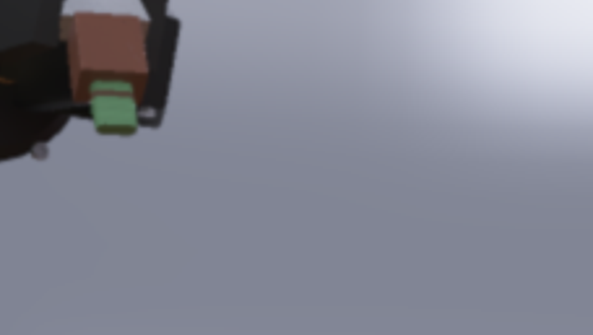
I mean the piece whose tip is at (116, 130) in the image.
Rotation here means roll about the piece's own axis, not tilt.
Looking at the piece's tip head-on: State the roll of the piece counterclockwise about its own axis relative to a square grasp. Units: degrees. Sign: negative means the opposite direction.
13.0
